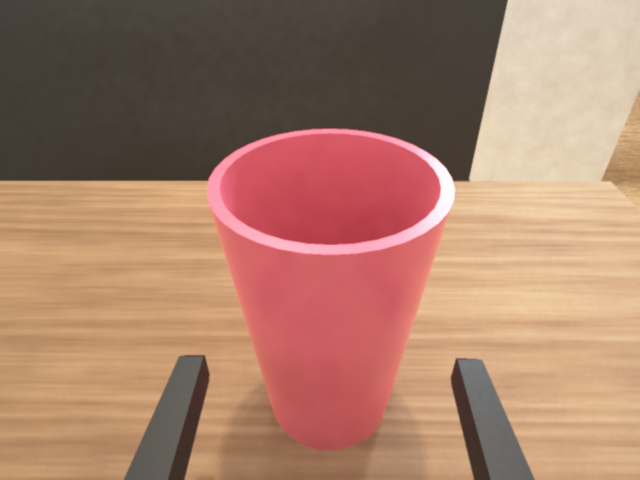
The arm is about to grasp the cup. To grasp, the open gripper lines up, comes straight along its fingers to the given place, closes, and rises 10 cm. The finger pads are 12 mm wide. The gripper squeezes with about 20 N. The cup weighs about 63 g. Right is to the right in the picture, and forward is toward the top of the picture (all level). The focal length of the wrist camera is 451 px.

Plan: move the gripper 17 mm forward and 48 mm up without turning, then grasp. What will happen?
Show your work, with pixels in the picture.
Open fingertips: (191, 208) and (467, 210)
Their height above the table: 98 mm
Way in: clear.
The fingers overlap it by 27 mm from their tips.
Width at the pads: 65 mm
Once gripped, the pads press on it about 10° from head-on.
Weight: about 63 g
Center of mass: (329, 310)
The pads can hold that.
Answer: It's held firmly, and lifts cleanly.

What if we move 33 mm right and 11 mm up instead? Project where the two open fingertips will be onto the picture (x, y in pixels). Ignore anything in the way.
(309, 340) and (569, 343)

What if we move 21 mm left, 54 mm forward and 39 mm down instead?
(199, 321) and (366, 323)

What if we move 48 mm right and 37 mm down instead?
(354, 428) and (568, 431)
